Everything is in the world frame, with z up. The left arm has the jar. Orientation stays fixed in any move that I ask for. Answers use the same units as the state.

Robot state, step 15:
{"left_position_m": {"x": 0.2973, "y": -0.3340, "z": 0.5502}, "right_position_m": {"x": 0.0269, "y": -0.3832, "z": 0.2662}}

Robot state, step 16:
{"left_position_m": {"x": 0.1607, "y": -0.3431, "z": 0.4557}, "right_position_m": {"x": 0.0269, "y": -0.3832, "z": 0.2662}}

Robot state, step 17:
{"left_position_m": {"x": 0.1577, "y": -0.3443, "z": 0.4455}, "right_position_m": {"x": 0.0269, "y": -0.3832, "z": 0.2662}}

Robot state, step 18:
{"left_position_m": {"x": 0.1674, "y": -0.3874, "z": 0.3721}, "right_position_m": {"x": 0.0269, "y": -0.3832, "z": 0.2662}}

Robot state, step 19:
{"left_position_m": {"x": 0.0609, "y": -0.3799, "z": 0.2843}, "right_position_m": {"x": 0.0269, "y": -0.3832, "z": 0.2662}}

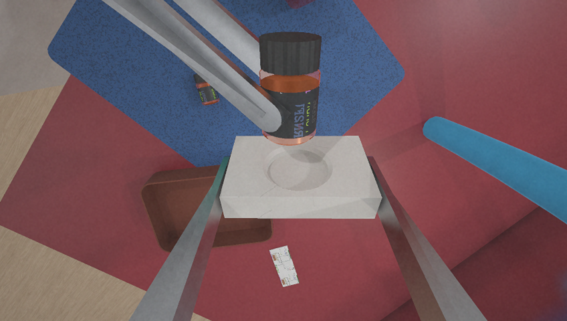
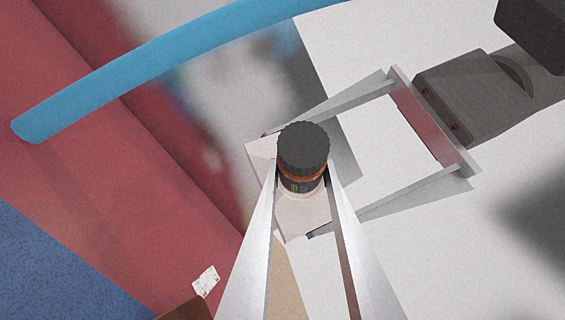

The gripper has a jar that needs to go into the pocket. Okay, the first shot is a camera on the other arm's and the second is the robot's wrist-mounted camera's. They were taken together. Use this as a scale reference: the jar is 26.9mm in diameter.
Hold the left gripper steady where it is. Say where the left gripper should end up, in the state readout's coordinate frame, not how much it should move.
{"x": 0.0609, "y": -0.3799, "z": 0.2843}
